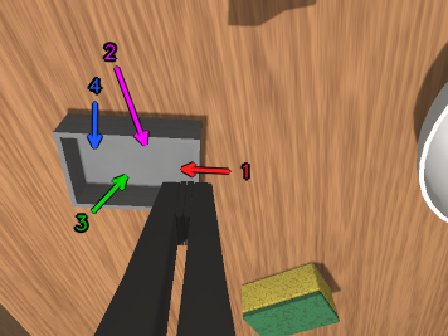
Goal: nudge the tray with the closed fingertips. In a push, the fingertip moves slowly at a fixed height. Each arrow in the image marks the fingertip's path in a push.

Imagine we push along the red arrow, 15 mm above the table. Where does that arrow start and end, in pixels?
From (228, 171) to (183, 169)

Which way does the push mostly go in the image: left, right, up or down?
left

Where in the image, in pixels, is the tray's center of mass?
(136, 161)

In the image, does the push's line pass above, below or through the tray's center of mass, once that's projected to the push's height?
Through it

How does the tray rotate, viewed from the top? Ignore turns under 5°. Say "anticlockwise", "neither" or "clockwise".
neither
